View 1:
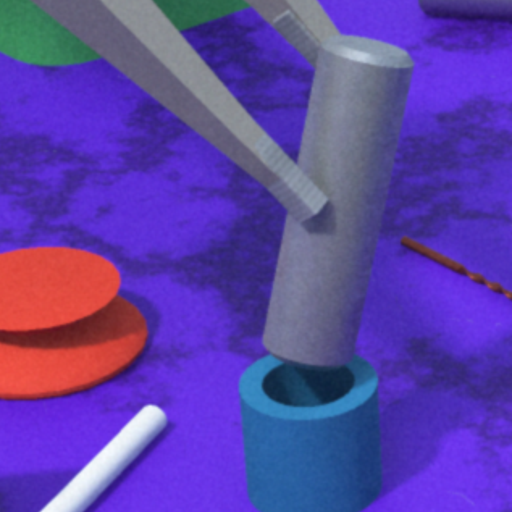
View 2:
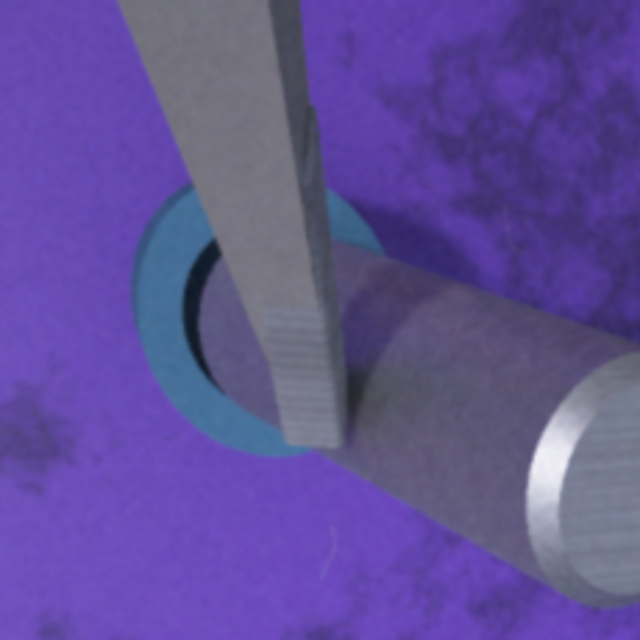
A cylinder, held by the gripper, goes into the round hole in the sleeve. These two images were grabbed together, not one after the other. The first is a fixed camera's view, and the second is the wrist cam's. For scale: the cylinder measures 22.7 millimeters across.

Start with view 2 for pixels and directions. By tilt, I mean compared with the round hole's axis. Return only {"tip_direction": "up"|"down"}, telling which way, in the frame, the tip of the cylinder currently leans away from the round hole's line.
{"tip_direction": "up"}
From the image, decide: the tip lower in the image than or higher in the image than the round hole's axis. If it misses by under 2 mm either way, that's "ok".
ok
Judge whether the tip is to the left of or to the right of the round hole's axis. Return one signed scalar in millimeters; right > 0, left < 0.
0.0
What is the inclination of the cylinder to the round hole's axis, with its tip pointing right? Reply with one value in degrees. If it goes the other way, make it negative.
-17.1
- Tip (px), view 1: [306, 356]
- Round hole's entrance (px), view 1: [308, 382]
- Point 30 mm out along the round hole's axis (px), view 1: [301, 278]
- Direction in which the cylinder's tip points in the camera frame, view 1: [-0.24, 0.93, 0.26]
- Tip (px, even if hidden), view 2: [278, 323]
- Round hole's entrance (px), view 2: [271, 318]
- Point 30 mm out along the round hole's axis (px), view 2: [300, 339]
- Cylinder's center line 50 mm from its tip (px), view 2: [475, 413]
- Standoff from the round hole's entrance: 7.7 mm
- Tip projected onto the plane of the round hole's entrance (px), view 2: [271, 318]
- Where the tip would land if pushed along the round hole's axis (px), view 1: [308, 382]
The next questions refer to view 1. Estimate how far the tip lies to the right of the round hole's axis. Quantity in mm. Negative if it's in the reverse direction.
-0.1
